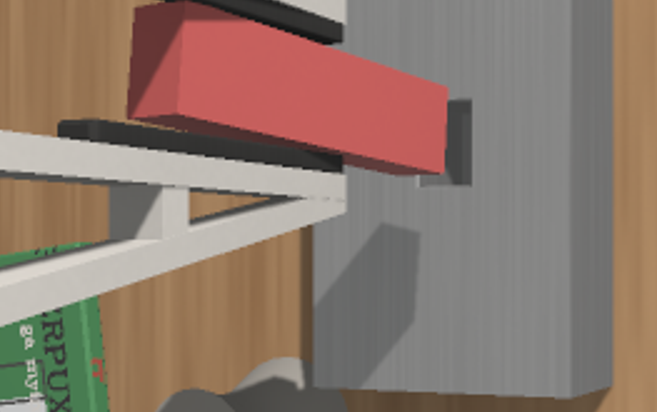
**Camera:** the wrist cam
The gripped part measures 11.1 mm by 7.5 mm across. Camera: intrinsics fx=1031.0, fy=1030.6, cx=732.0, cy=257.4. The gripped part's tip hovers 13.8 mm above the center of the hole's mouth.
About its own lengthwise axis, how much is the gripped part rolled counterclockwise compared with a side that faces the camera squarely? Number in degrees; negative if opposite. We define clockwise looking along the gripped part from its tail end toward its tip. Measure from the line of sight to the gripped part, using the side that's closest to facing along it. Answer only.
15
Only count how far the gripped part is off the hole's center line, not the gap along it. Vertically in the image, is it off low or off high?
High
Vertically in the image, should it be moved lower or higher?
Lower
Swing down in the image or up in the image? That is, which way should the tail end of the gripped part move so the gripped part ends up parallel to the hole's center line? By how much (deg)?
Down, 3°
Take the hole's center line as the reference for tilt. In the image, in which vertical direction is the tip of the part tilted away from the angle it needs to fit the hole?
Down
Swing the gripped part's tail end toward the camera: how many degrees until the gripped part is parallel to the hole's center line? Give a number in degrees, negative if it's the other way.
10
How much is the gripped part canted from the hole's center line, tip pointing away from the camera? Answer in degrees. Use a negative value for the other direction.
-10
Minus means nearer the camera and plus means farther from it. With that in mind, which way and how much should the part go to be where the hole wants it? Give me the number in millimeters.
+5.6 mm
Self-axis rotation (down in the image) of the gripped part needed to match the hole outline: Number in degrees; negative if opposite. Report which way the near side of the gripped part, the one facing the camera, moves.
0
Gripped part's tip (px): (423, 132)
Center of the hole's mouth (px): (443, 143)
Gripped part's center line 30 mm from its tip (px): (217, 76)
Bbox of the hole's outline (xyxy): [418, 100, 469, 186]
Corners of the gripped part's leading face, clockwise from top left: (403, 91), (448, 87), (443, 173), (398, 176)
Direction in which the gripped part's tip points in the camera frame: [0.43, 0.08, 0.90]
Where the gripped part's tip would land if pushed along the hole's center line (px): (479, 143)
